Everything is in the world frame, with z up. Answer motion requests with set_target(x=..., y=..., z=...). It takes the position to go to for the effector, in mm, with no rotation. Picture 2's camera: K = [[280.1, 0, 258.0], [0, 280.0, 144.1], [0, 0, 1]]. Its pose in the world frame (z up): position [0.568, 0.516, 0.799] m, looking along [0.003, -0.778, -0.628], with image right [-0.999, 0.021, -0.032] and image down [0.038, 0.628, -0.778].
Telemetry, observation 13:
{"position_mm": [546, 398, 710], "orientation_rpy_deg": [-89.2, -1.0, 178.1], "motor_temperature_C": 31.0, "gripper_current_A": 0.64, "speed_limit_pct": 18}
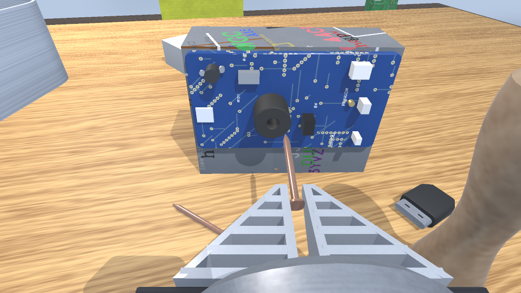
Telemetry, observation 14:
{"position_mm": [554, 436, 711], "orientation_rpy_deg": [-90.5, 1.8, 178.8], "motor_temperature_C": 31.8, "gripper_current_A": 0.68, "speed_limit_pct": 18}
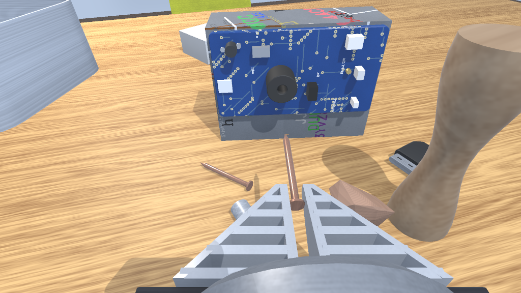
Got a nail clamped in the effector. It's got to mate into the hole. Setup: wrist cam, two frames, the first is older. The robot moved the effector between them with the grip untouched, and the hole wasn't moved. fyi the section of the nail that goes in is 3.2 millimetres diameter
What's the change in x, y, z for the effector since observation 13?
[8, 38, 1]

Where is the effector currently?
[554, 436, 711]
